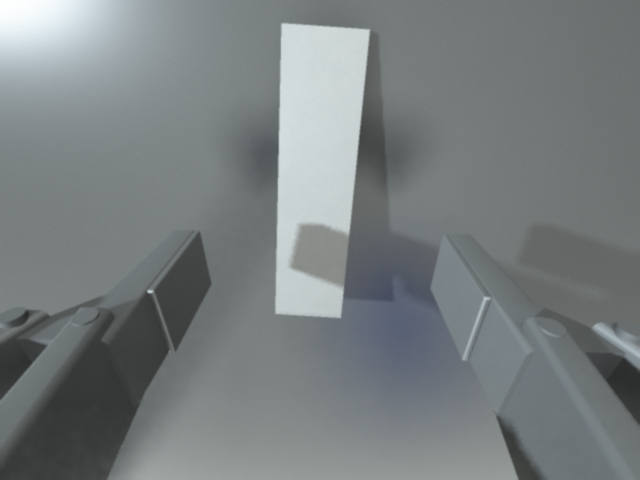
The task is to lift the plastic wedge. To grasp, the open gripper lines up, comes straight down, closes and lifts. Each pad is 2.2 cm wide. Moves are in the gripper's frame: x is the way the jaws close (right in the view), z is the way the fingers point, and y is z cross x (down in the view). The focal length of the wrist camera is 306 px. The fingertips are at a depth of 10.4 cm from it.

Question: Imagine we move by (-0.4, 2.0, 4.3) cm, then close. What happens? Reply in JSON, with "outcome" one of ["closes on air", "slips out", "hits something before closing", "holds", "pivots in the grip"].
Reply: {"outcome": "holds"}

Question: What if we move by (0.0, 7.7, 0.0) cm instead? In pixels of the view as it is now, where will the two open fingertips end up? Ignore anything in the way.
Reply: (236, 394) and (403, 399)

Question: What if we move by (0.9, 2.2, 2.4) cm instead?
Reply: (253, 270) and (429, 274)

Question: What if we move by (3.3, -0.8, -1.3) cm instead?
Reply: (299, 260) and (572, 265)
